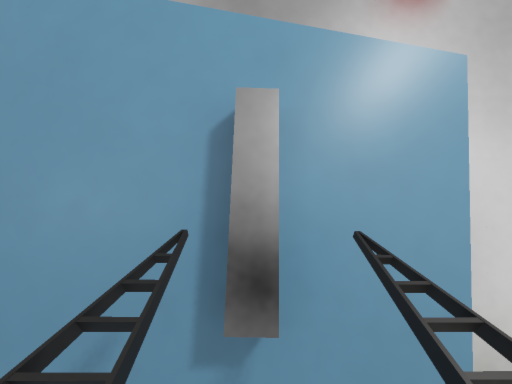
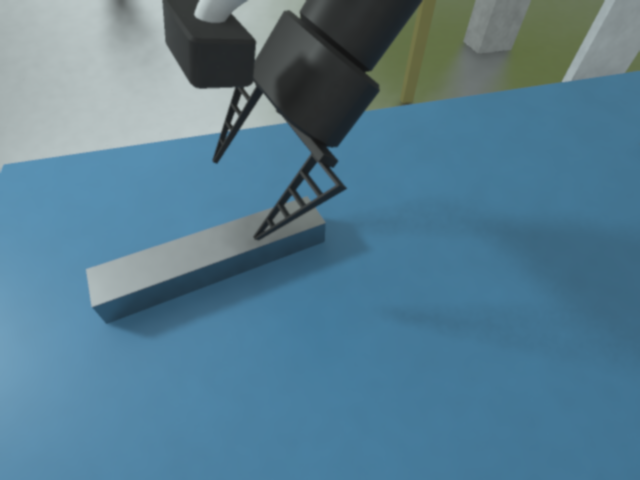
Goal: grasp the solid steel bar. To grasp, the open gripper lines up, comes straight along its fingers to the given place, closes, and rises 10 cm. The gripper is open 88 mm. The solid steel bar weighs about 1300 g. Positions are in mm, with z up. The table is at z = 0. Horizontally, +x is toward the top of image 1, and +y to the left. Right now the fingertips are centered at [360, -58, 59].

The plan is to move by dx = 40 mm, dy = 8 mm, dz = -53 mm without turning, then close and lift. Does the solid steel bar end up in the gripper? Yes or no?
Yes

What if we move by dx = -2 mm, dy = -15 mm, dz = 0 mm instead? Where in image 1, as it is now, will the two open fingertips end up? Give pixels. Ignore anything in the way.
[215, 236] and [381, 237]

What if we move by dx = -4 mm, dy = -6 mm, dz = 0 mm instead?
[199, 240] and [366, 242]
